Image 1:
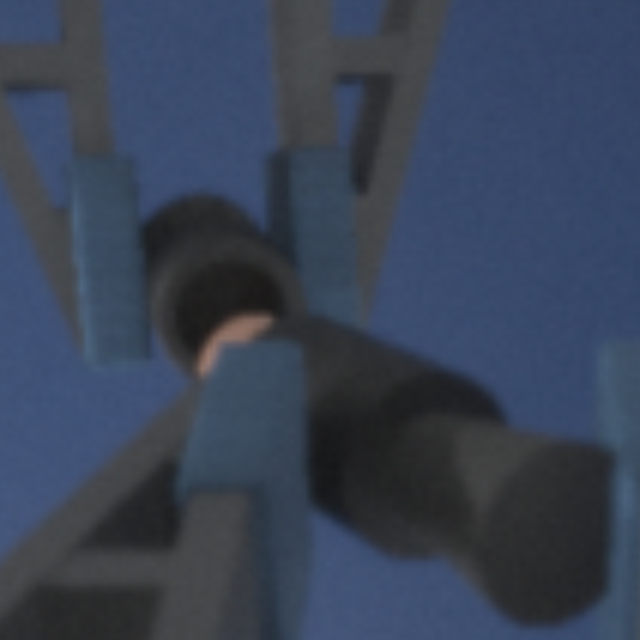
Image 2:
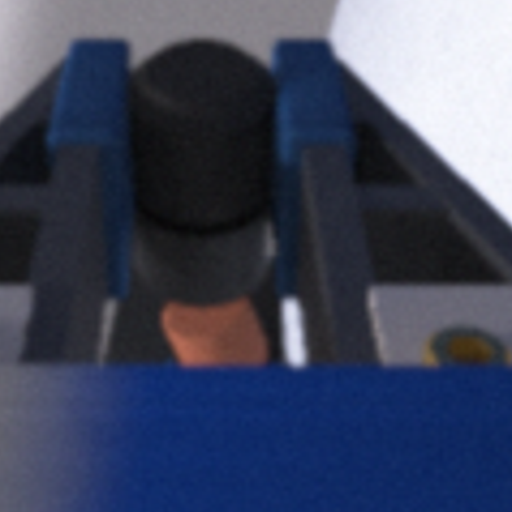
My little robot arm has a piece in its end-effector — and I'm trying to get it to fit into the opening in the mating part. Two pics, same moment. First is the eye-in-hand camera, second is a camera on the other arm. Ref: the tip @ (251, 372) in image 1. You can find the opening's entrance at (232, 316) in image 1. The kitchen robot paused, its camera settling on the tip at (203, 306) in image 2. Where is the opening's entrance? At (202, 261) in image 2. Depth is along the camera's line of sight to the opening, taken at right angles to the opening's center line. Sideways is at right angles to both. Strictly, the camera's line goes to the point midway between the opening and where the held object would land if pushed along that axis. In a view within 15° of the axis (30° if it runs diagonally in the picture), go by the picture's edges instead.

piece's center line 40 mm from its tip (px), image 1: (527, 519)
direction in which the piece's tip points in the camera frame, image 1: [-0.54, -0.31, 0.79]
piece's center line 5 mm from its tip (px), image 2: (217, 335)
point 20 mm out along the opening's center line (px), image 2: (202, 384)
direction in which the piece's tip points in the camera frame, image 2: [-0.29, -0.73, -0.62]
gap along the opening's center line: 9 mm
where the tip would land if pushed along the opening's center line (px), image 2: (203, 245)
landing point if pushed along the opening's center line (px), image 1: (235, 342)
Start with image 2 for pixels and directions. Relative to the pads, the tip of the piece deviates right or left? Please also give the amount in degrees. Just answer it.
left, 31.4°
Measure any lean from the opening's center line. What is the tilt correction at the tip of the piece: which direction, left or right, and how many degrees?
Right, 16.7°
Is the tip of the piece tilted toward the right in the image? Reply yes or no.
no
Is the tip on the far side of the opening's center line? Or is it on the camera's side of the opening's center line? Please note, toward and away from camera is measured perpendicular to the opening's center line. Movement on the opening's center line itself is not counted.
far side
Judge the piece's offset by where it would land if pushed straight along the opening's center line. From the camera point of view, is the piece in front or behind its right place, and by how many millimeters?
Behind, 2 mm
